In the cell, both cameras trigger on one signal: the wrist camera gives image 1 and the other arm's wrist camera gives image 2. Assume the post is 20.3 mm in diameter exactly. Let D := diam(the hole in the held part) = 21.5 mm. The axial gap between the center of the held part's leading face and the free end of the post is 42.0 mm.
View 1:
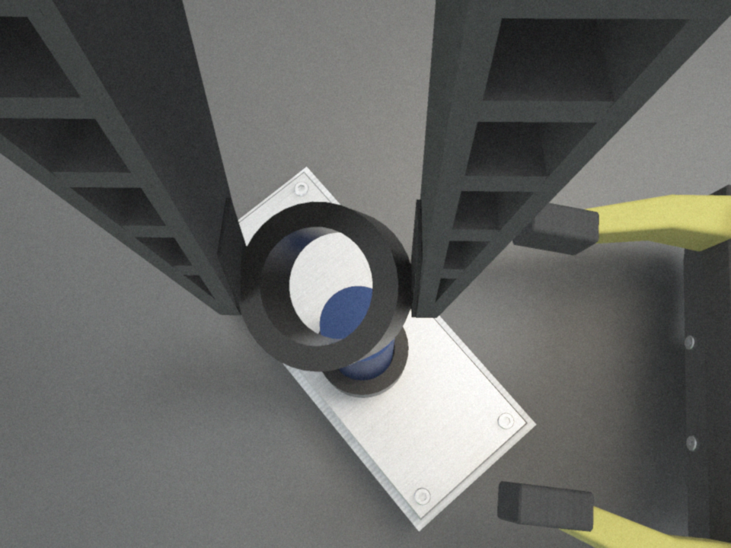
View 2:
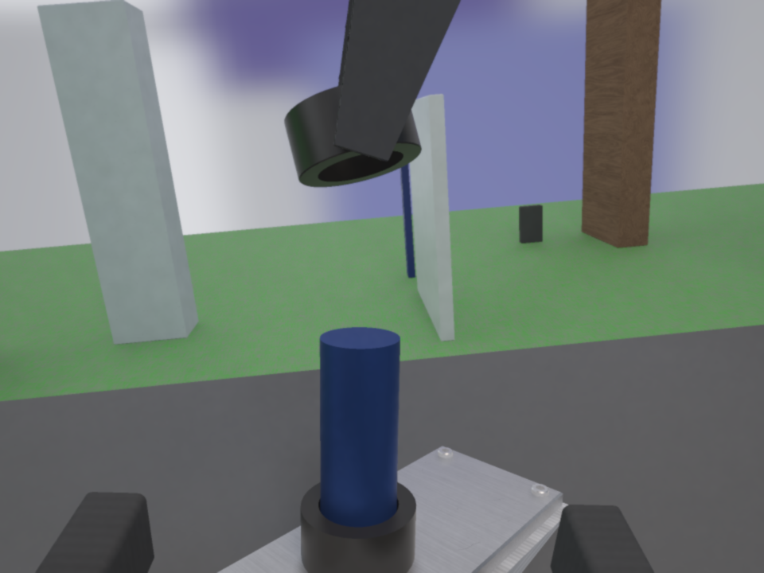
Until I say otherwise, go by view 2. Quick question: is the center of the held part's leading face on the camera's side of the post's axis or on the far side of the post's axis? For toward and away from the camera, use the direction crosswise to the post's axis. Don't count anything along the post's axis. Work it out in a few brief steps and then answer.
Leading end at [360, 167], post at [360, 337]
Gap along the axis ≈ 42.0 mm
Pushed straight on, it lands at [359, 334]
Its miss has a component of 2.5 px away from the camera
Scale that way ≈ 1.05 px/mm
Offset = 2.5 / 1.05 = 2.4 mm
Answer: Far side
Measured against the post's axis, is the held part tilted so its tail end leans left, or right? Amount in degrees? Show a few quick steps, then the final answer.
Leading end at [360, 167]
10 mm back along its center line: [350, 127]
If it were straight, that would be at [361, 124]
The difference has a component of 10.6 px left
At about 4.15 px/mm, that's 10.6 / 4.15 = 2.6 mm
Its tail end leans asin(2.6 / 10) = 15° that way, so its leading end points right
Answer: 15 degrees left
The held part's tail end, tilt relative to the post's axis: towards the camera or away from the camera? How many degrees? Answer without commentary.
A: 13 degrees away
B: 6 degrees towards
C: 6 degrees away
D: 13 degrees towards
A
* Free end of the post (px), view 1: [357, 323]
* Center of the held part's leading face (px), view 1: [339, 285]
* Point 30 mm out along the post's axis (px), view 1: [353, 298]
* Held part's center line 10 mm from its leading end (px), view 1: [323, 286]
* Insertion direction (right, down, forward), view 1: [0.02, 0.25, 0.97]
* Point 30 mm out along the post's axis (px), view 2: [361, 217]
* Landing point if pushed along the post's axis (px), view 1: [348, 323]
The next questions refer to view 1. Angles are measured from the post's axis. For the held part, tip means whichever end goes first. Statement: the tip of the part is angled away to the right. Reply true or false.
true
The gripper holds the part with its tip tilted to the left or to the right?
The tip is tilted to the right.
